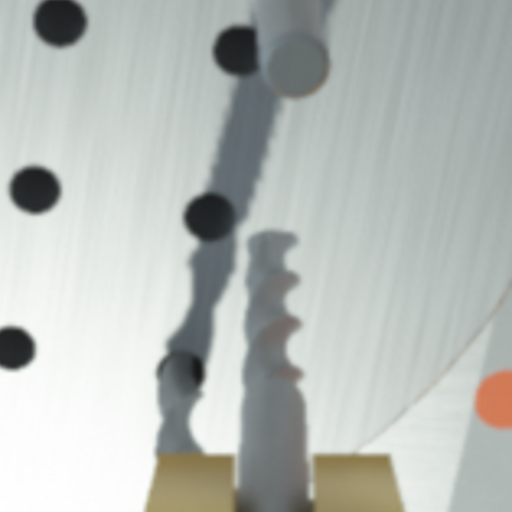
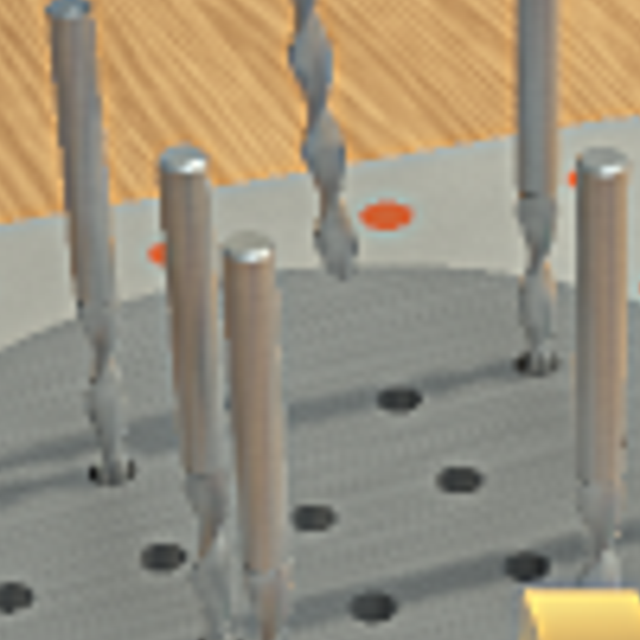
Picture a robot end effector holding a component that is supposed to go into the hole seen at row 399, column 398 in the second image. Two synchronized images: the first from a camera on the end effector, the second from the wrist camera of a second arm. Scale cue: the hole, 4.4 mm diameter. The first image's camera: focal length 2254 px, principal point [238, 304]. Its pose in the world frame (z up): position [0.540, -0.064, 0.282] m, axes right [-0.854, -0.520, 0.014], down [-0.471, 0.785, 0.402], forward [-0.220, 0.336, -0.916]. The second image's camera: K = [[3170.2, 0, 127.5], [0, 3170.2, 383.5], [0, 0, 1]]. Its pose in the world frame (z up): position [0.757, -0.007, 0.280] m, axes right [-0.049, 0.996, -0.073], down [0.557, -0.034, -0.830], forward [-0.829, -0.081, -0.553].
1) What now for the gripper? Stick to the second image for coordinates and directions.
Tilt the component's rear end 4° to the right and 4° further from the camera, pivoting on its leading end. Move the component 5.2 mm to the right and 2.5 mm nearer to the camera. Then guide it straight in.
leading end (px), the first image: [272, 241]
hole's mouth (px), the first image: [209, 217]
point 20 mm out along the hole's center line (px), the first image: [210, 315]
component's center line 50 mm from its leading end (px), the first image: [273, 492]
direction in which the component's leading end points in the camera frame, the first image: [0.01, -0.31, 0.95]
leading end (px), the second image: [339, 271]
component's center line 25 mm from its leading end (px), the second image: [308, 48]
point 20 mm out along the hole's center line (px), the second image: [393, 221]
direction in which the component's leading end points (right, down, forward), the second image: [0.15, 0.78, 0.61]
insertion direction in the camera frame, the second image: [0.07, 0.83, 0.55]
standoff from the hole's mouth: 13.2 mm
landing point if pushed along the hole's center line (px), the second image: [344, 387]
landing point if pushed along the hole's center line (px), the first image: [268, 181]
